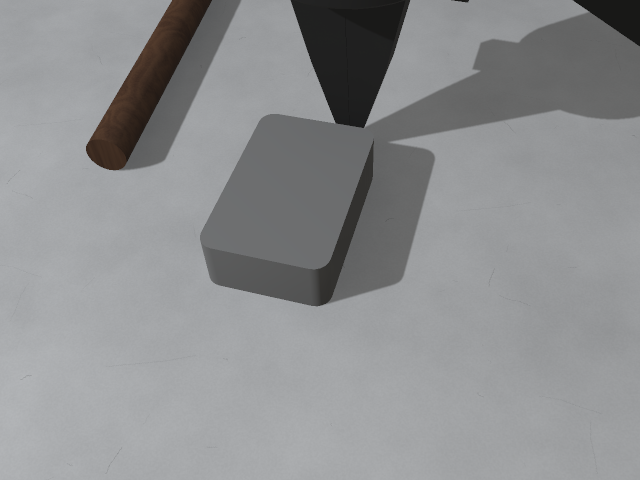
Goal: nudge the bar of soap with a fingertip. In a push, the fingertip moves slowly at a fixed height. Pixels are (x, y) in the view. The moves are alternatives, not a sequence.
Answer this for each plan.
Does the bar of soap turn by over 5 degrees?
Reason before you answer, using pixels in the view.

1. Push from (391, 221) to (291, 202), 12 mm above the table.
Center of mass: (293, 203)
Looking along the push, its line passes 1 mm right of the center of mass.
That leaves almost no lever to turn it.
Answer: No.

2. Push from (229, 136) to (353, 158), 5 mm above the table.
Center of mass: (293, 203)
Looking along the push, its line passes 41 mm left of the center of mass.
Pushing on the left turns it clockwise.
Answer: Yes.

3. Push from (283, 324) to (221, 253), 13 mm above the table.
Center of mass: (293, 203)
Looking along the push, its line passes 40 mm left of the center of mass.
Pushing on the left turns it clockwise.
Answer: Yes.

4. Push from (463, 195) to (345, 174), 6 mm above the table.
Center of mass: (293, 203)
Looking along the push, its line passes 28 mm right of the center of mass.
Pushing on the right turns it counterclockwise.
Answer: Yes.

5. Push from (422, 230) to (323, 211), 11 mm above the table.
Center of mass: (293, 203)
The line of the push goes through the center of mass.
That leaves almost no lever to turn it.
Answer: No.

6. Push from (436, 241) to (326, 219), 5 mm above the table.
Center of mass: (293, 203)
Looking along the push, its line passes 1 mm right of the center of mass.
That leaves almost no lever to turn it.
Answer: No.

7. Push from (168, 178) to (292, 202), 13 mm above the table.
Center of mass: (293, 203)
The line of the push goes through the center of mass.
That leaves almost no lever to turn it.
Answer: No.

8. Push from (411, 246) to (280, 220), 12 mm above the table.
Center of mass: (293, 203)
Looking along the push, its line passes 11 mm left of the center of mass.
Pushing on the left turns it clockwise.
Answer: Yes.
